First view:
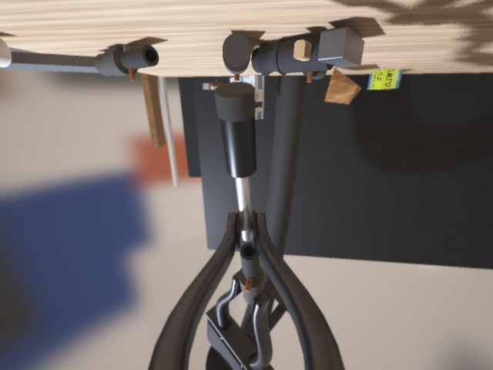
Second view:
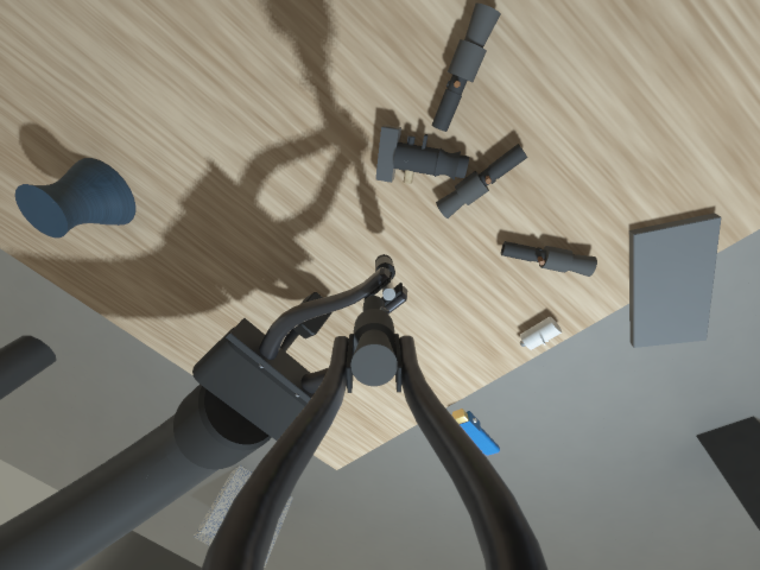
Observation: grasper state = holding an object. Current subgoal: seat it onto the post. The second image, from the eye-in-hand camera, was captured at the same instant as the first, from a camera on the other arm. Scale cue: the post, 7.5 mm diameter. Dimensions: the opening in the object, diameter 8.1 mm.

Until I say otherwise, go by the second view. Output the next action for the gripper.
Shift the object 9 mm to the right and 6 mm toward the viewer. Then slide it straight on.
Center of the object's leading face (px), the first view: (249, 251)
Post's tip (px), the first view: (247, 236)
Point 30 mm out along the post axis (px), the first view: (249, 258)
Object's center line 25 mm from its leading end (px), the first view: (250, 268)
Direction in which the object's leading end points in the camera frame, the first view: [-0.05, -0.73, -0.68]
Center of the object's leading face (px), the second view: (373, 305)
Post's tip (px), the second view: (389, 294)
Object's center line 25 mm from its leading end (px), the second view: (374, 320)
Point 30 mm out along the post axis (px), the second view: (391, 311)
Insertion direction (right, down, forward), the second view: [-0.02, -0.25, 0.97]
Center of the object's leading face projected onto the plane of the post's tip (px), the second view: (373, 305)
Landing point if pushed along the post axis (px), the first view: (249, 250)
